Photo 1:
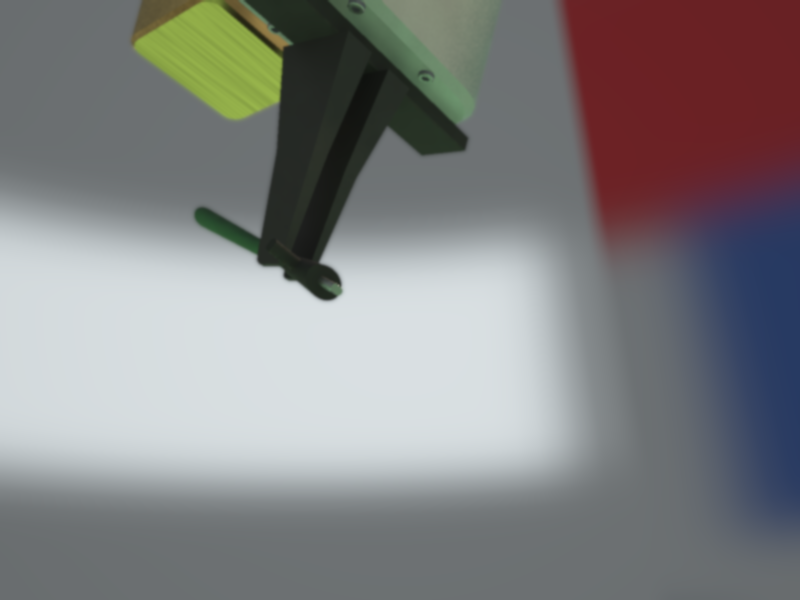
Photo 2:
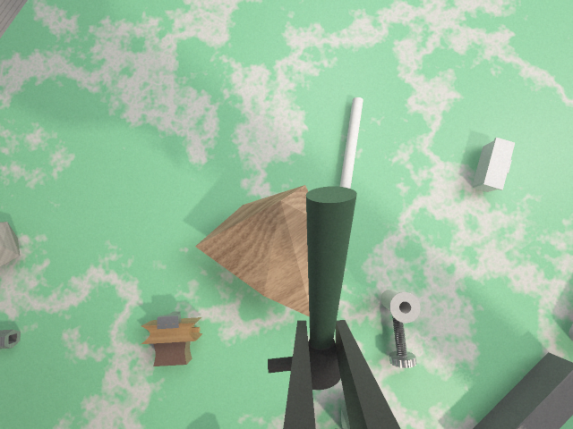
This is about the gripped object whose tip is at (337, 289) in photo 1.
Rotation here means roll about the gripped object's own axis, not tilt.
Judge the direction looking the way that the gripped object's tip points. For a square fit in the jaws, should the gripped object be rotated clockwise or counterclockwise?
Clockwise
